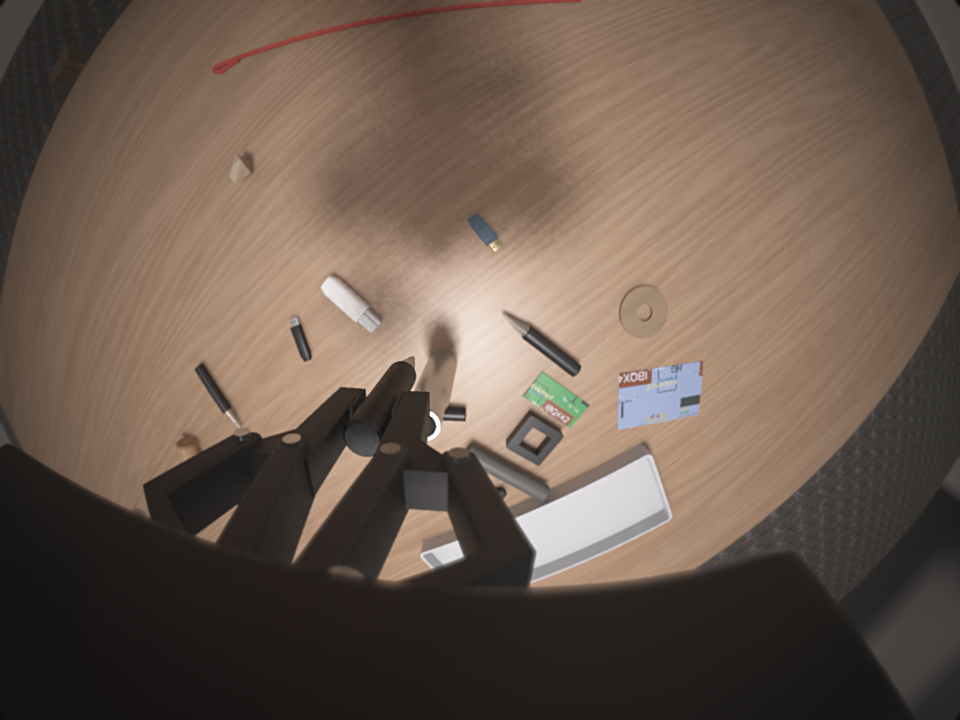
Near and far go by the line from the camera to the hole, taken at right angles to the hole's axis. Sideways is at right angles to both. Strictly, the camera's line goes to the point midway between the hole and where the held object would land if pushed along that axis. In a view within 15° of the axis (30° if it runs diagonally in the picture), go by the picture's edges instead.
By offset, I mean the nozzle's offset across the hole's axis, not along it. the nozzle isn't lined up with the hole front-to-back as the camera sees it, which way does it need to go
back, away from the camera
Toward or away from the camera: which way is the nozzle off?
Toward the camera
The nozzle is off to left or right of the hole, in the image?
Left
